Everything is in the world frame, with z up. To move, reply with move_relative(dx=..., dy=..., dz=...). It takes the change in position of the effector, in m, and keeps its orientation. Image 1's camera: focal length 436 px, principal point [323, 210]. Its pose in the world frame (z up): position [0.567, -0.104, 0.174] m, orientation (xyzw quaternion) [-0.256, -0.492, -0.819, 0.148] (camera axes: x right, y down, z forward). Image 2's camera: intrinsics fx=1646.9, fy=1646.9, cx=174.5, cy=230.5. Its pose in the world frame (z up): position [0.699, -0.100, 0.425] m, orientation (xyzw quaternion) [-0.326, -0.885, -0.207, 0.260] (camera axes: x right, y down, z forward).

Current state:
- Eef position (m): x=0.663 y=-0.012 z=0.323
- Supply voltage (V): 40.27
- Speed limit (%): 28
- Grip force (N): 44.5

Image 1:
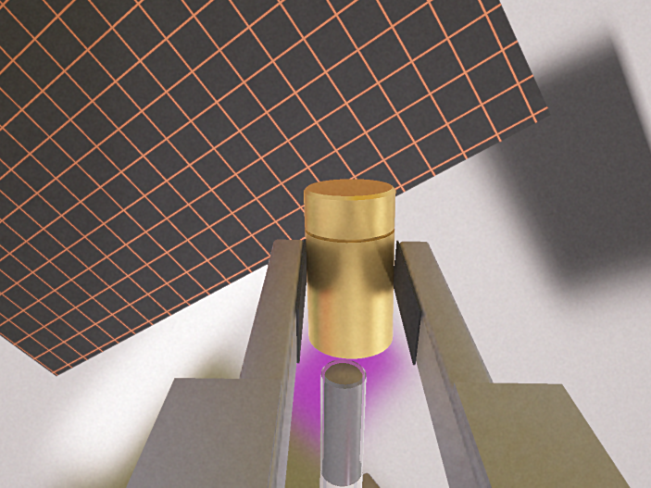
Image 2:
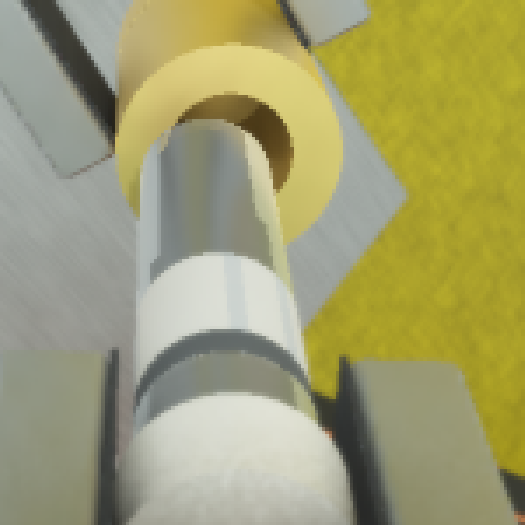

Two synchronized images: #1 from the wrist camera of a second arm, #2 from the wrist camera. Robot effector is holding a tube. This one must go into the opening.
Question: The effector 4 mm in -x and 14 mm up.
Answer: move_relative(dx=-0.004, dy=0.000, dz=0.014)
